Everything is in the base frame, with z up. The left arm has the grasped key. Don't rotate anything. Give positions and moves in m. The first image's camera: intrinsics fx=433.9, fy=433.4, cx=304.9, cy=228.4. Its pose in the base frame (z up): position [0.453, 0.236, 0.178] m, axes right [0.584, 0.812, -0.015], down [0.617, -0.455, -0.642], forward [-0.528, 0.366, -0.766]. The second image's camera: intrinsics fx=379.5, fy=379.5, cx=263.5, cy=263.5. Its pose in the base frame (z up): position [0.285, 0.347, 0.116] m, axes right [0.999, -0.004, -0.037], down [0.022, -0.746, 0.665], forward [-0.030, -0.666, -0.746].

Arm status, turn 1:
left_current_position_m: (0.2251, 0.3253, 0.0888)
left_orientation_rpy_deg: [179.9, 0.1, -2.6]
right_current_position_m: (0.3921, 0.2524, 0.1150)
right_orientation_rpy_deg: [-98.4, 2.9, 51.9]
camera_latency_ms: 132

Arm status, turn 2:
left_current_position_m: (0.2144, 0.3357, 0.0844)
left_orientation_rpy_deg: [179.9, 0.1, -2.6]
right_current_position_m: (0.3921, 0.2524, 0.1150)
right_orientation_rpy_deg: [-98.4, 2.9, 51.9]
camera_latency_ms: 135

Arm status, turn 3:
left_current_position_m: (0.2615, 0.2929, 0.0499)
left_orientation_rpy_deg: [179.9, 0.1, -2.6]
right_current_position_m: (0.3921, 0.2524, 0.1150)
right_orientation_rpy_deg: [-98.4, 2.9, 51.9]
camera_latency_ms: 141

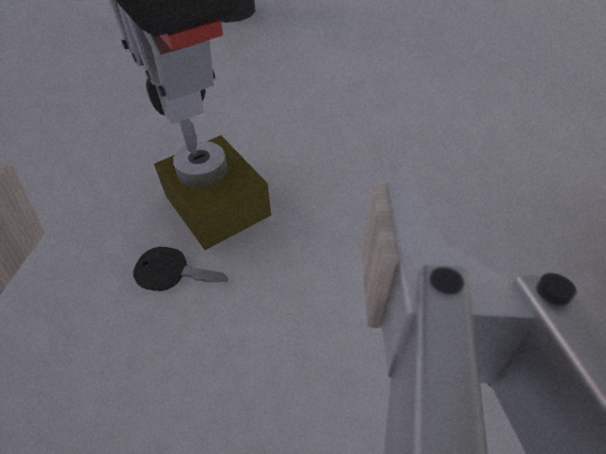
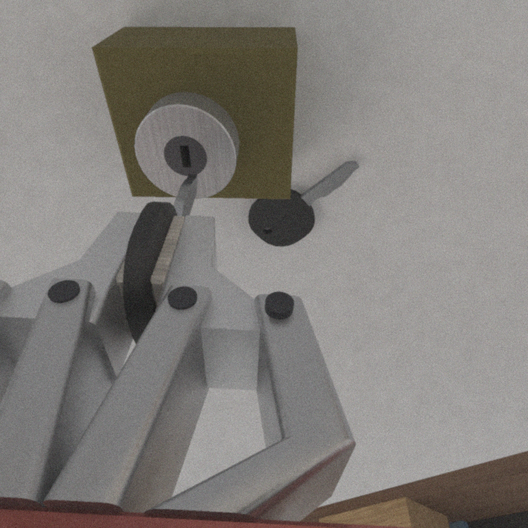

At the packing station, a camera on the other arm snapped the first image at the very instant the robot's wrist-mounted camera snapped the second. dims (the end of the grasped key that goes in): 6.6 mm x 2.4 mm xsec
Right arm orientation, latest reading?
[-98.4, 2.9, 51.9]

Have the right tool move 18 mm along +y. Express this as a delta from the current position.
(0.0000, 0.0180, 0.0000)

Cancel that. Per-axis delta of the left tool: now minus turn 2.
(0.0471, -0.0428, -0.0345)
